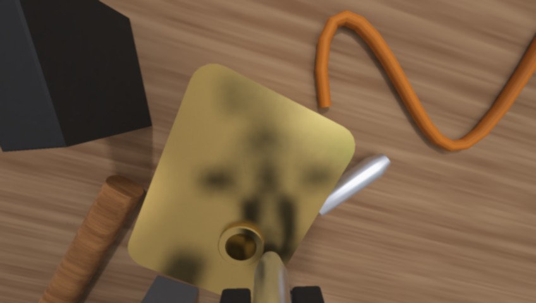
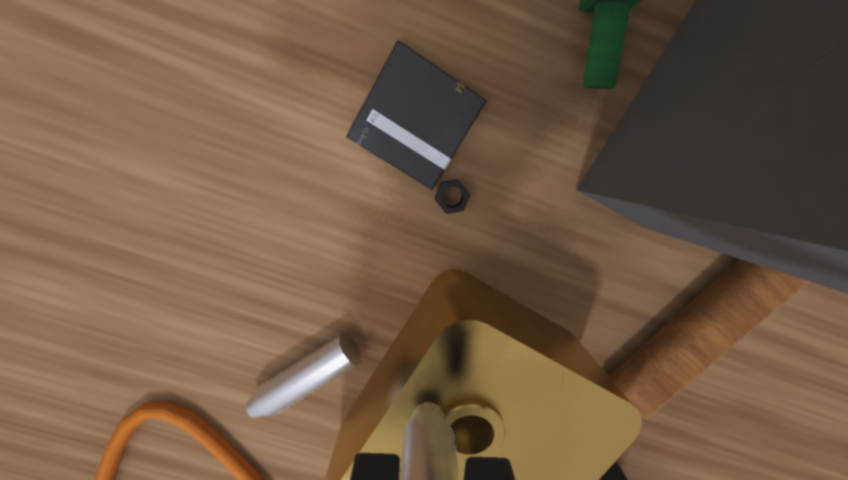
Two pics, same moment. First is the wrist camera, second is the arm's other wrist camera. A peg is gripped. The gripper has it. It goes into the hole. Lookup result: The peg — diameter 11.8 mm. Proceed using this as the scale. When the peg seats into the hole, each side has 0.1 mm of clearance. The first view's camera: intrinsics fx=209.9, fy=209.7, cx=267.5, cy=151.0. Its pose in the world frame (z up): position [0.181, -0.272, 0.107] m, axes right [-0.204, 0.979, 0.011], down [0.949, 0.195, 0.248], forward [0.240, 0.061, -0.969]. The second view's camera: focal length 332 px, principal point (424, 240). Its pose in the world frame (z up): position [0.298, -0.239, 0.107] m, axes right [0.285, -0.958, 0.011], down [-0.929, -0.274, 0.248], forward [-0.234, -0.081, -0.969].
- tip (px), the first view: (270, 259)
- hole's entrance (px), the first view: (240, 247)
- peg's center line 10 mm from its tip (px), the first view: (271, 281)
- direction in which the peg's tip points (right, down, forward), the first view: [-0.01, -0.25, 0.97]
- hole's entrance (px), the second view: (470, 435)
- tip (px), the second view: (427, 414)
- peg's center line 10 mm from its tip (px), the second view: (428, 449)
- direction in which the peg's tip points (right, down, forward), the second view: [-0.01, -0.25, 0.97]
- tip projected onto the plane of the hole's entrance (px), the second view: (427, 414)
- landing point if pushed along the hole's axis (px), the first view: (270, 259)

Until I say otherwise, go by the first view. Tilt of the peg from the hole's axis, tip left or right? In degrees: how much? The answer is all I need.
0°

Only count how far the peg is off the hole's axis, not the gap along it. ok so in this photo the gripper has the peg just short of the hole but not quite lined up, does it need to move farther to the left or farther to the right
farther to the left

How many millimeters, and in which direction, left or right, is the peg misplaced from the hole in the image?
11.6 mm, right

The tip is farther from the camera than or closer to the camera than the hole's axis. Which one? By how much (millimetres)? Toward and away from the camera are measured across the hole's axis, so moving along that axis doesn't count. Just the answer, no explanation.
4.7 mm farther
